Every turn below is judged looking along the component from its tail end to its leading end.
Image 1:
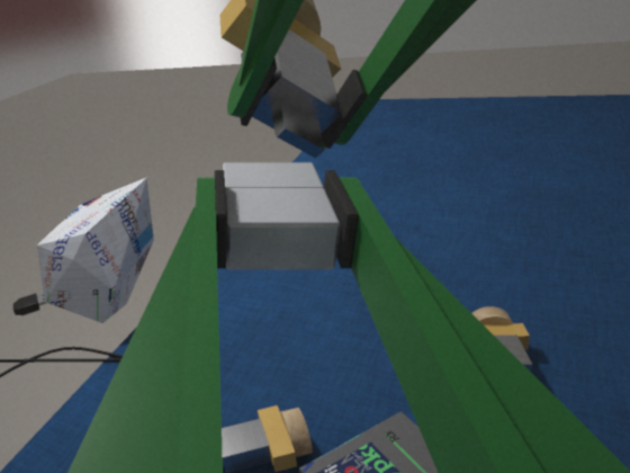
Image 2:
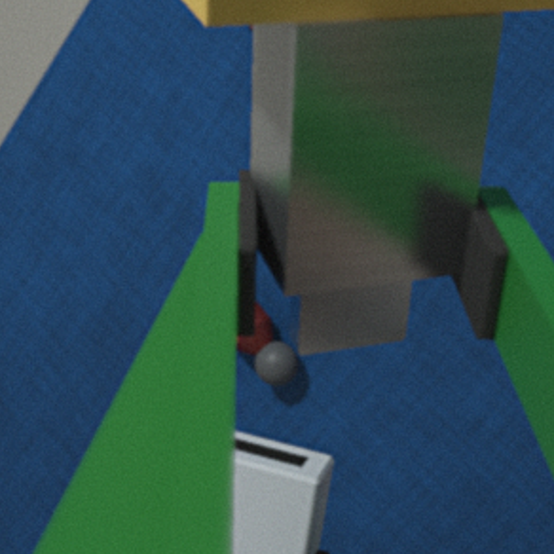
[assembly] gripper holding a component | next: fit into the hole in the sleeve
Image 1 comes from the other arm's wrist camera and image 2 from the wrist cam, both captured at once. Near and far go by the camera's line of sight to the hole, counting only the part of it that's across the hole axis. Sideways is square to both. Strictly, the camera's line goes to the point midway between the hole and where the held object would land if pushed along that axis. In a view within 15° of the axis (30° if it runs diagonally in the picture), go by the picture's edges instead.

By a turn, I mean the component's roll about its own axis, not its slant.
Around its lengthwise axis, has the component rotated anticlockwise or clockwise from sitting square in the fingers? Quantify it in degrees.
15 deg anticlockwise
